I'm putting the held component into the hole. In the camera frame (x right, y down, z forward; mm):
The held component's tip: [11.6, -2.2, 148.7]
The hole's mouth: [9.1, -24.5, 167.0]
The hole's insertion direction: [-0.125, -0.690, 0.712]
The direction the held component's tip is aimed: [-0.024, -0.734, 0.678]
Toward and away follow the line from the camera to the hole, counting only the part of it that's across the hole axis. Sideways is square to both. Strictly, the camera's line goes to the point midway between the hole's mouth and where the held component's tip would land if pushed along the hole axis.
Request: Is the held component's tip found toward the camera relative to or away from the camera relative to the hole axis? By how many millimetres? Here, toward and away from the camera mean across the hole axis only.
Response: away, 2.9 mm
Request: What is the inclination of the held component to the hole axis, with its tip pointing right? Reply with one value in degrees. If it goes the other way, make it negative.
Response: 6.4
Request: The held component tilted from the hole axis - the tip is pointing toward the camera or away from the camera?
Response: toward
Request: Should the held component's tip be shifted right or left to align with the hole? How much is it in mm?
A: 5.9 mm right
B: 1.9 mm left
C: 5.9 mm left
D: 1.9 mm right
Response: D
